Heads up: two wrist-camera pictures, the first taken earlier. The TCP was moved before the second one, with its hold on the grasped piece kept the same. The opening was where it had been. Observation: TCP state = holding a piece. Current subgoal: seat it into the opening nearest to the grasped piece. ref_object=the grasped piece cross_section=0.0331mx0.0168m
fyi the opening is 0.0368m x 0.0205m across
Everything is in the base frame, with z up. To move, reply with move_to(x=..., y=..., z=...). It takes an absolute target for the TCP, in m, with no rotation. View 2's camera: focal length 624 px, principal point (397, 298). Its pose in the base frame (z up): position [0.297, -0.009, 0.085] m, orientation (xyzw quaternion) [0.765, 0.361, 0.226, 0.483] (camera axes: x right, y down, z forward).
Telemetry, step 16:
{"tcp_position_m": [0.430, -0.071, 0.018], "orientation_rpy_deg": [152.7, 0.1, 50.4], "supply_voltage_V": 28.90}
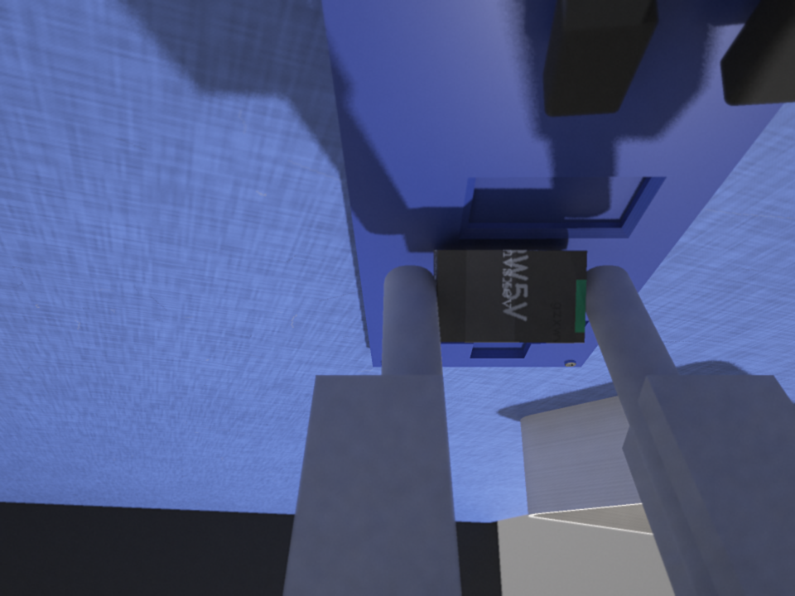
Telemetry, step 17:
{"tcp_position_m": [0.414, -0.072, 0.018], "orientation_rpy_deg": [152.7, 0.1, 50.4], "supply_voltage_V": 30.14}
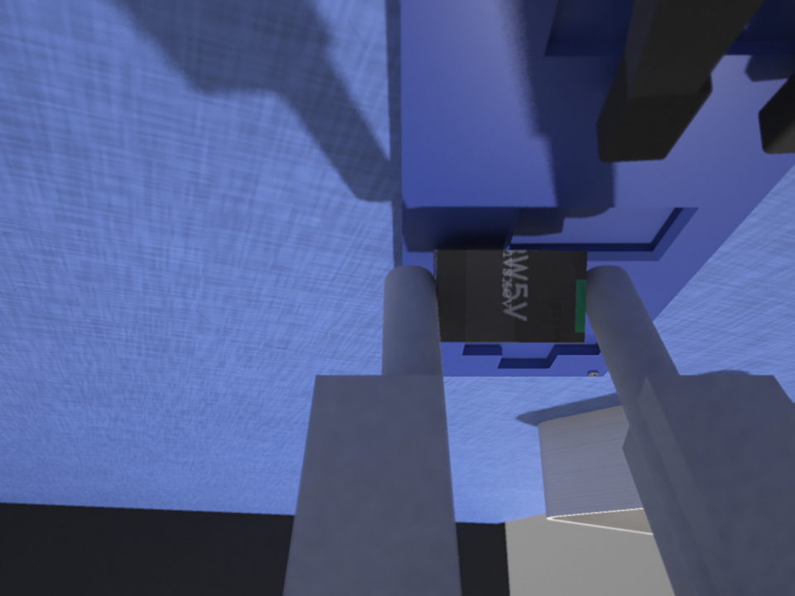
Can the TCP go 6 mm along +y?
move_to(x=0.414, y=-0.066, z=0.018)
